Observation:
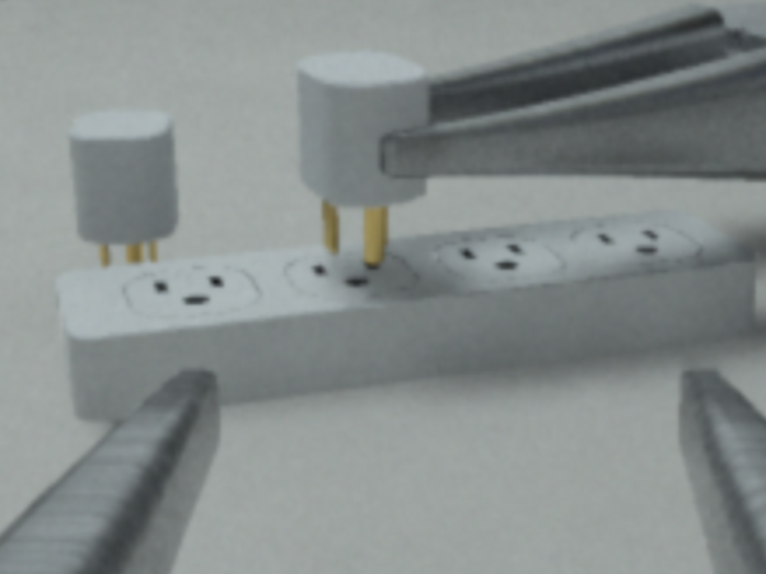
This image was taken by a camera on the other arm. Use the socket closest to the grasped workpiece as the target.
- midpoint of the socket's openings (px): (350, 274)
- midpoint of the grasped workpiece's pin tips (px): (364, 253)
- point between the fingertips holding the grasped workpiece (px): (351, 138)
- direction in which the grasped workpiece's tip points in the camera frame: [-0.02, 0.93, 0.36]
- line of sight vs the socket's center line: 70.7 degrees

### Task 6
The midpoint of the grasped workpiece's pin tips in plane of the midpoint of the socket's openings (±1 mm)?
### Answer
no
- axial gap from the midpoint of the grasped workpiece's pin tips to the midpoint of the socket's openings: 5 mm
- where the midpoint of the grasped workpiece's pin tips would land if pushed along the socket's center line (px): (364, 272)
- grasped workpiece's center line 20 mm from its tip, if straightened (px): (362, 172)

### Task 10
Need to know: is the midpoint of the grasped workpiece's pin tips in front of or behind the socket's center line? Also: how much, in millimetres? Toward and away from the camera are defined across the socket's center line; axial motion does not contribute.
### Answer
Can't tell exactly from this view: somewhere between 3 mm in front and 8 mm behind. I'd look again from closer, or from another side.

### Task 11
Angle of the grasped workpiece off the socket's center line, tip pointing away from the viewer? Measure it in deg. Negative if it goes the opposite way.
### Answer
2.0
